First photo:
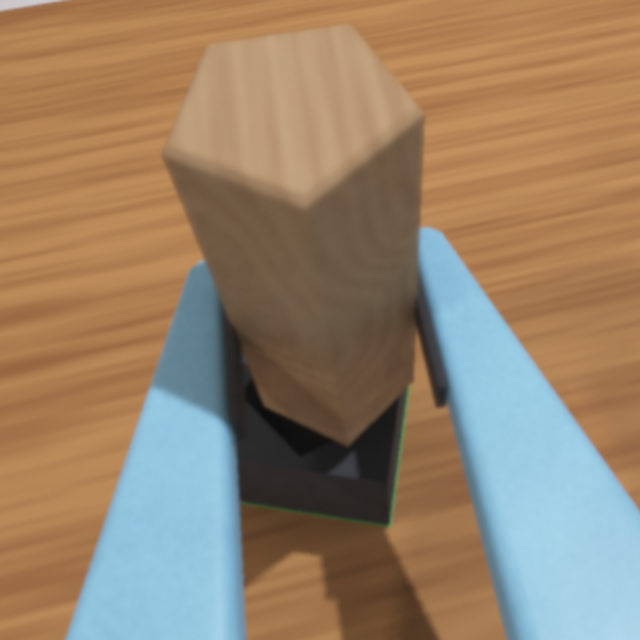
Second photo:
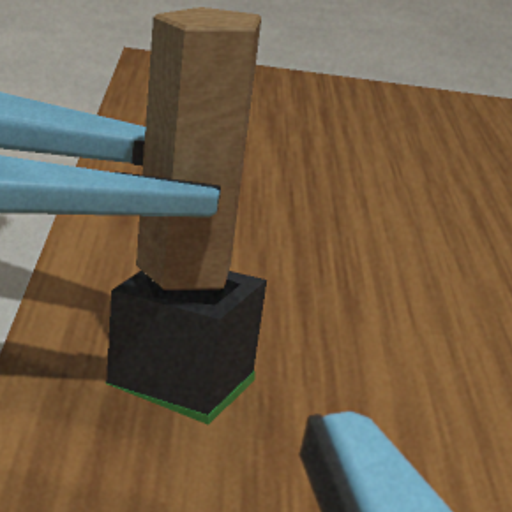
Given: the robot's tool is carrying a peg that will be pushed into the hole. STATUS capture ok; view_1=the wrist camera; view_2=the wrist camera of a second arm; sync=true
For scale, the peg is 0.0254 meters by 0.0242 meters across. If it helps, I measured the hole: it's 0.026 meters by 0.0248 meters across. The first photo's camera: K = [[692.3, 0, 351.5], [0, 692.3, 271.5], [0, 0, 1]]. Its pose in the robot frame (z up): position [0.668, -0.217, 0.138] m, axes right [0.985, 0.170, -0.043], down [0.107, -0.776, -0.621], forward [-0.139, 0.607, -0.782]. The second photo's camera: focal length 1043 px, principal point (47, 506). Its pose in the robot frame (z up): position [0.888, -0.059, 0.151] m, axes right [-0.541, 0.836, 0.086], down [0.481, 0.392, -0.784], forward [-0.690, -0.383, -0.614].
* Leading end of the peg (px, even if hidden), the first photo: (336, 373)
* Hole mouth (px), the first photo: (316, 383)
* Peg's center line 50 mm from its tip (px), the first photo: (302, 180)
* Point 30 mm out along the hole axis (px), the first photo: (295, 294)
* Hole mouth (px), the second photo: (190, 284)
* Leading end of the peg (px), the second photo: (185, 273)
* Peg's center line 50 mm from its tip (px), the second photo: (205, 73)
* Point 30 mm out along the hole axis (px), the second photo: (201, 173)
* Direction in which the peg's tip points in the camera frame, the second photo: [-0.02, 0.81, 0.58]
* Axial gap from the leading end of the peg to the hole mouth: 5 mm
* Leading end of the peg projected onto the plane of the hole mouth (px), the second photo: (184, 290)
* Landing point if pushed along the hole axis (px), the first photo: (338, 384)

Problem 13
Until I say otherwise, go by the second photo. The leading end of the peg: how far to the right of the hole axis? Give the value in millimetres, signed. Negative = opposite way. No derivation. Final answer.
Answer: -1

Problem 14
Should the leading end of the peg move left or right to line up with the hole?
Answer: Right

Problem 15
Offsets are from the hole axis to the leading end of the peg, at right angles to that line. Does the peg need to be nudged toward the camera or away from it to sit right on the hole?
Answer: Away from it

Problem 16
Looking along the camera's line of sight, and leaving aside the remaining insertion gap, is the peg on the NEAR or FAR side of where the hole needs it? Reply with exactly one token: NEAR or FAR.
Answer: NEAR

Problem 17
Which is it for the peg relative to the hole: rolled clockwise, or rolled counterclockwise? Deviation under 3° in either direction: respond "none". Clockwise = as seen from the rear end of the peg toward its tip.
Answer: Counterclockwise
